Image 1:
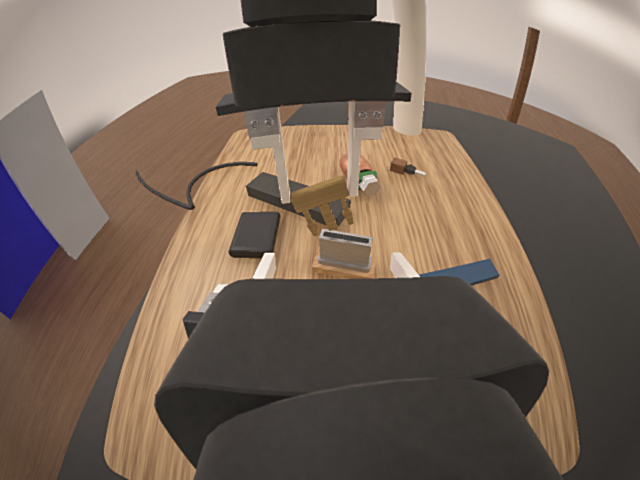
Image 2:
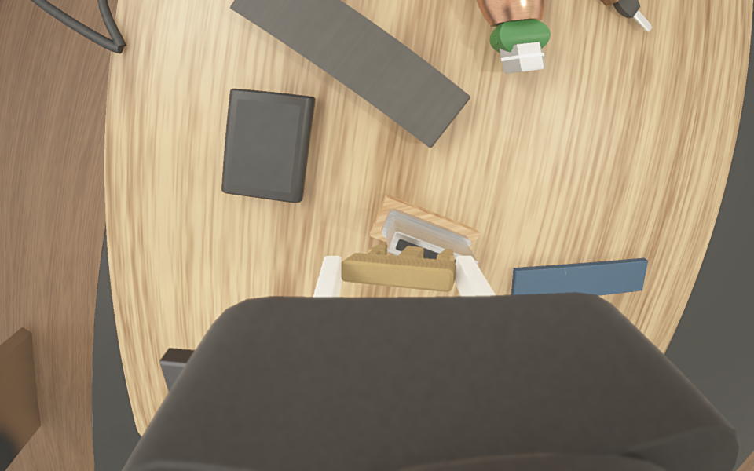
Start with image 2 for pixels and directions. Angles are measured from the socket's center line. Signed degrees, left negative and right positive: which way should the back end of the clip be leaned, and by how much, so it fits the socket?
+12°

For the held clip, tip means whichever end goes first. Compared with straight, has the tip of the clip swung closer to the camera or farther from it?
farther

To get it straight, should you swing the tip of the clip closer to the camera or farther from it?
closer

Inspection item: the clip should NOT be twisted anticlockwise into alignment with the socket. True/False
True

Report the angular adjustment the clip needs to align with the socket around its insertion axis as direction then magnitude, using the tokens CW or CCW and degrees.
CW 21

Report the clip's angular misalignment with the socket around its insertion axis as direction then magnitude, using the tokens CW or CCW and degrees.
CCW 21

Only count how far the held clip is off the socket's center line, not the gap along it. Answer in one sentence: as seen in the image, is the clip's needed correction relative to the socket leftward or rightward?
Its needed correction is rightward.

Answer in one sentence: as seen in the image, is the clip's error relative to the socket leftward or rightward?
Its error is leftward.

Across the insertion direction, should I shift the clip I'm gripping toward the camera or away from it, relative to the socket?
I should shift it away from the camera.

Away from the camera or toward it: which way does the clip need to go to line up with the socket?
away
